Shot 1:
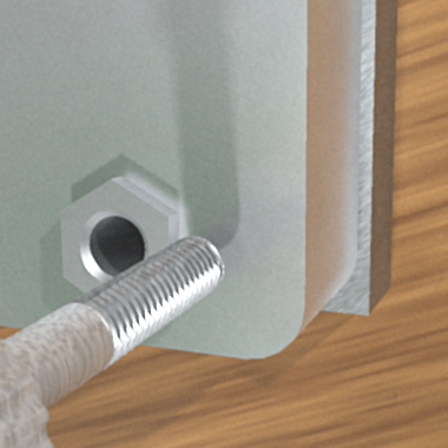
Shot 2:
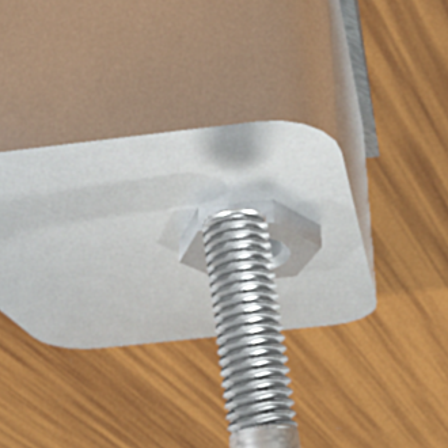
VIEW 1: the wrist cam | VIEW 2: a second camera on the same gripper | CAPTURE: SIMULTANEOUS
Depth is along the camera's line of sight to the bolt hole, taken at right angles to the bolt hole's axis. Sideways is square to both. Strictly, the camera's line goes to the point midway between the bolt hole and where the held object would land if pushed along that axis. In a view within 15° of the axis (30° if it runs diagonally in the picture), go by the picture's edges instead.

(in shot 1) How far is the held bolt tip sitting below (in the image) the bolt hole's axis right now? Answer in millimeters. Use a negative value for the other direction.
+8.7

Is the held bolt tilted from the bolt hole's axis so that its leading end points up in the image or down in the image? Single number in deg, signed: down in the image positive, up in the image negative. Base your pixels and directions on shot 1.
-2

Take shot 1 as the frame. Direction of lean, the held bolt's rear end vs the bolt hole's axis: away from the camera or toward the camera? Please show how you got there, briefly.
If it were straight, the held bolt would be seen about 26° from end-on
It's seen about 33° from end-on
Its rear end leans 33 - 26 = 7° away from the camera, so its leading end points toward the camera
Final answer: away

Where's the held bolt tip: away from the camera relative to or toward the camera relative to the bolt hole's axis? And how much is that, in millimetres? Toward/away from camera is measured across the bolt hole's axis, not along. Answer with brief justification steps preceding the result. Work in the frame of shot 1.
Shot 1: leading end at [197, 264], bolt hole at [113, 248]
Shot 2: leading end at [233, 220], bolt hole at [250, 254]
Let g be the gap along the axis, d the offset away from shot 1's camera, and s the offset downward in shot 1
s ≈ 8.7 mm
In shot 1 it looks -11.5 mm out along the axis: 0.5 g + 0.86 d - 0.05 s = -11.5
In shot 2 it looks -5.2 mm out along the axis: 0.9 g + 0.33 d - 0.28 s = -5.2
Solving: g = 2.1 mm, d = -14.1 mm
Final answer: 14.1 mm toward

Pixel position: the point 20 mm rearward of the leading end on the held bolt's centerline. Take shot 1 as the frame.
[133, 305]

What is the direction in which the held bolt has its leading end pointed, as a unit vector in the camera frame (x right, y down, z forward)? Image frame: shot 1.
[0.54, -0.25, 0.81]

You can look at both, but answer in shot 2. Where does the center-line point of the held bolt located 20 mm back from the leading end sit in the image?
[251, 347]

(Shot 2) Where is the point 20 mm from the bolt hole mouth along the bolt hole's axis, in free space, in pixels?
[252, 368]

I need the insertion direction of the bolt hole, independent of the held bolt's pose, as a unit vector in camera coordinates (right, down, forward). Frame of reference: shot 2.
[-0.06, -0.92, 0.38]

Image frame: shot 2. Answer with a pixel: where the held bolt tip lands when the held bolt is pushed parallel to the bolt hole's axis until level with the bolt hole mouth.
[233, 207]

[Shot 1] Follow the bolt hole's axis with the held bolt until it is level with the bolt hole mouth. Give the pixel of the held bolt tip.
[202, 261]
